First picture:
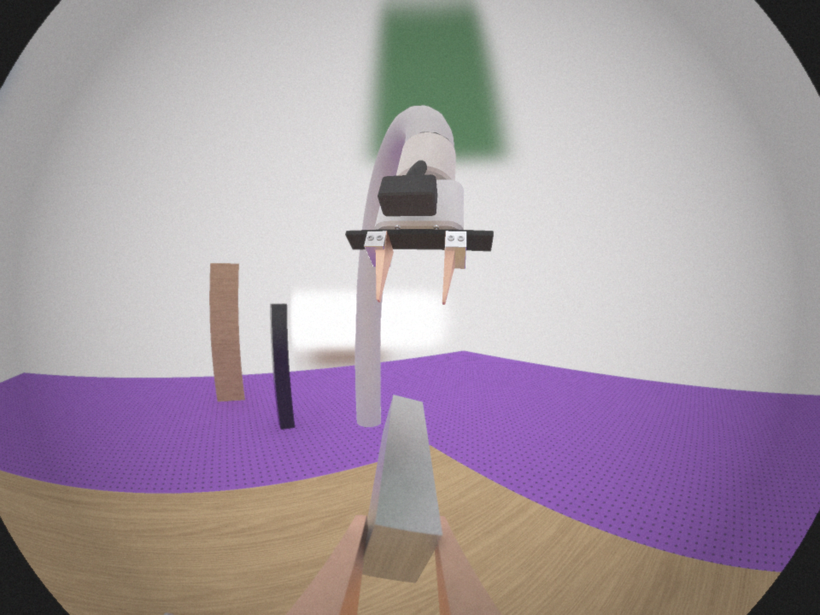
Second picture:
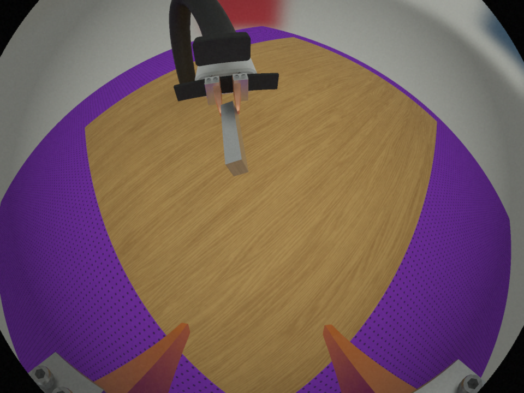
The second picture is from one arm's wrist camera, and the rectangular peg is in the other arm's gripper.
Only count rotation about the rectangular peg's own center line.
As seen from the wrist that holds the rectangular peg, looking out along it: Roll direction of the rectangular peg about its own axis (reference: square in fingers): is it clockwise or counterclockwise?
Clockwise
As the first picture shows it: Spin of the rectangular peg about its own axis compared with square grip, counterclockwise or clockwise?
Clockwise
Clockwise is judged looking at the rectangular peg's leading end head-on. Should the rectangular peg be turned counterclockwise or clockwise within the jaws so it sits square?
Clockwise
